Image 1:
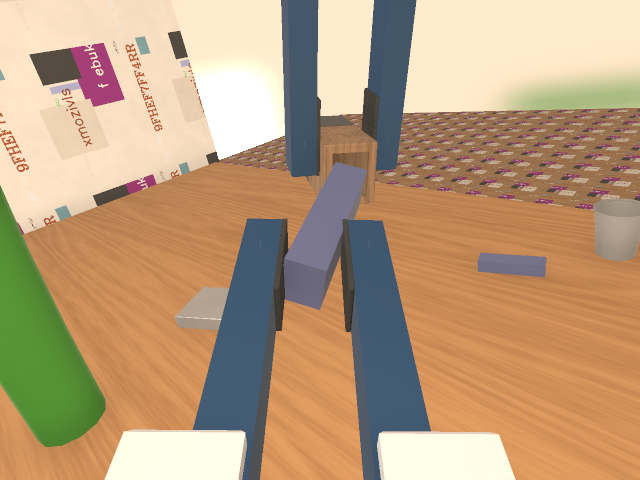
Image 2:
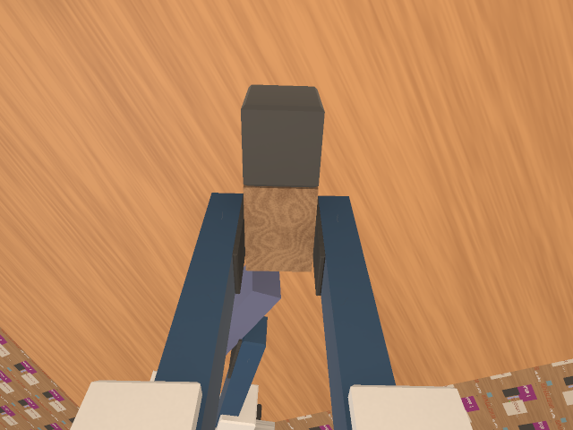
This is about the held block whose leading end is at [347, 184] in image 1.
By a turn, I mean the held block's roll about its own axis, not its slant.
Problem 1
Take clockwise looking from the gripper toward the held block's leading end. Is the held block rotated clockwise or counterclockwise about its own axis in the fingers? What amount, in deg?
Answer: clockwise, 6 deg
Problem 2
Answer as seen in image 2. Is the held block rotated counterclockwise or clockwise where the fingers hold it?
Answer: counterclockwise
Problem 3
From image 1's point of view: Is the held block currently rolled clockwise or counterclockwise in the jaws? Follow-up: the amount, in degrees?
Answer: clockwise, 6 deg
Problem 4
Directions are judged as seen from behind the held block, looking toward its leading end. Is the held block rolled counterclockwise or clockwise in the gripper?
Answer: clockwise
